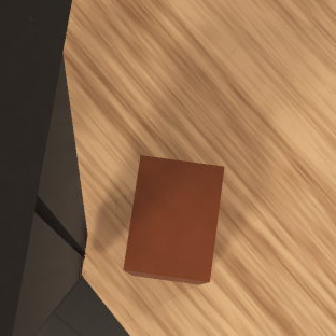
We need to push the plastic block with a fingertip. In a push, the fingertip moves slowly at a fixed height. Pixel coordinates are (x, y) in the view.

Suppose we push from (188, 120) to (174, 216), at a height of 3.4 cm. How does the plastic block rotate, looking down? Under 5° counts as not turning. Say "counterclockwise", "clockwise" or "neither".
neither

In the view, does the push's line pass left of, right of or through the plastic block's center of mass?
Through it

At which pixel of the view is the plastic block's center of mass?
(173, 227)

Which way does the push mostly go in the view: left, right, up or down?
down
